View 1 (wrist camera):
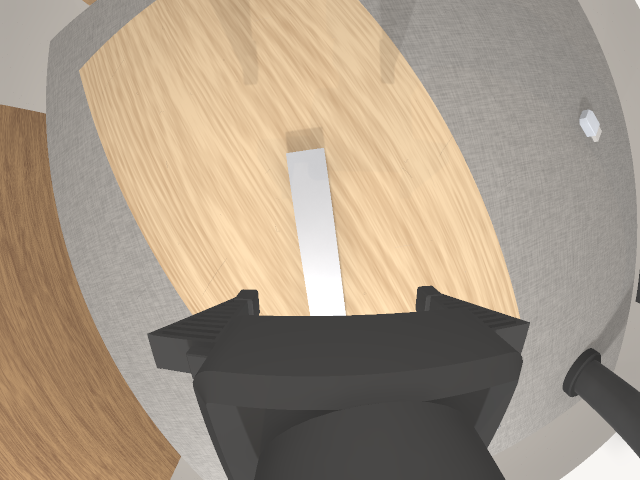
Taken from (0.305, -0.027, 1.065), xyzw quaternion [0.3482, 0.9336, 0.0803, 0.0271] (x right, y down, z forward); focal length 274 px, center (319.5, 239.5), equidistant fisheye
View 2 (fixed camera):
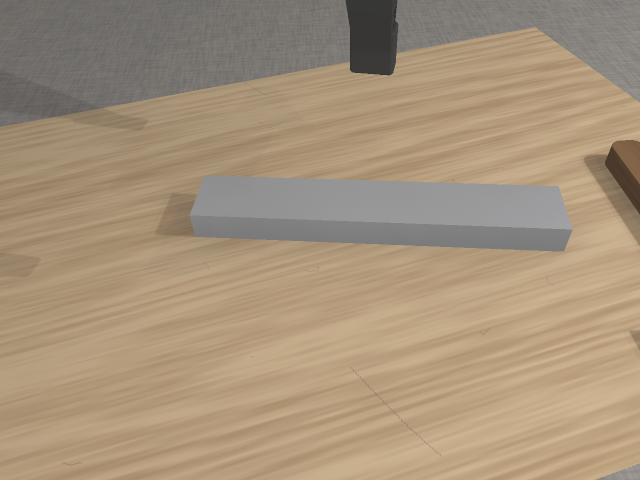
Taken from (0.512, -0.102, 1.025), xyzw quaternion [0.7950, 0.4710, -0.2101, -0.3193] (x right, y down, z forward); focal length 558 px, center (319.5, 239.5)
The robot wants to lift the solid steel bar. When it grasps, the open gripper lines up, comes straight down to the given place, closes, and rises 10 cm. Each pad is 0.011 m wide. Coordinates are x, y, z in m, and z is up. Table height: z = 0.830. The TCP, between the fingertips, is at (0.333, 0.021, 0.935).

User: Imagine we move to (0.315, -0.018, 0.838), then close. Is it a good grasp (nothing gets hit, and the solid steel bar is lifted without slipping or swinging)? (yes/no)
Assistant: no

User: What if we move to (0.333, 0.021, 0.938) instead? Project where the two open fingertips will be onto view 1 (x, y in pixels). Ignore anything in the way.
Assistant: (258, 304) and (417, 300)

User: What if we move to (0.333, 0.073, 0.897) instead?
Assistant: (323, 334) and (436, 327)

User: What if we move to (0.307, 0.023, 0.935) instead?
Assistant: (298, 273) and (453, 269)

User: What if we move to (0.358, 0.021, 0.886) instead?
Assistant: (249, 296) and (366, 295)

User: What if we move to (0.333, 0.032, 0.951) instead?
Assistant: (269, 332) and (438, 325)

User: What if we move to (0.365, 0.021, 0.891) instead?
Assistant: (240, 304) and (359, 304)

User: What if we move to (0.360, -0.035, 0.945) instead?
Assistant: (150, 259) and (308, 260)

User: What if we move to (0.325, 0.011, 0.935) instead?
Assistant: (257, 278) and (417, 275)
